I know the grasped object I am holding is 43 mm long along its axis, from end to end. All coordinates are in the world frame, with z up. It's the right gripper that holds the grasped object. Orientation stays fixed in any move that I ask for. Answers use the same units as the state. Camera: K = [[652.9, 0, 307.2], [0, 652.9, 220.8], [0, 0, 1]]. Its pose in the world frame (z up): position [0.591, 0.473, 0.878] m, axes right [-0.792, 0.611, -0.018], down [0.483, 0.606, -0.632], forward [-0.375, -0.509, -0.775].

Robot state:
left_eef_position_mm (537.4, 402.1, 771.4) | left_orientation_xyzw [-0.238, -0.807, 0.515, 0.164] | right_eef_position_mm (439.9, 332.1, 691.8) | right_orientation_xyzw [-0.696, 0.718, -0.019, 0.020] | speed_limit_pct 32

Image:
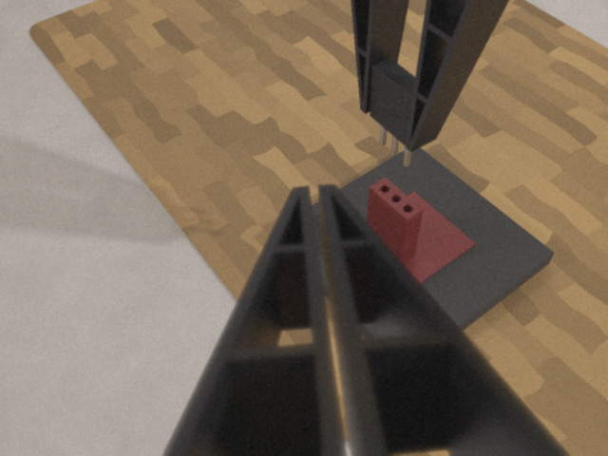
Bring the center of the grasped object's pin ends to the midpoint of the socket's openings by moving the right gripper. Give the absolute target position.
(437.7, 334.5, 662.6)
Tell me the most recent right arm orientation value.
[-0.696, 0.718, -0.019, 0.020]
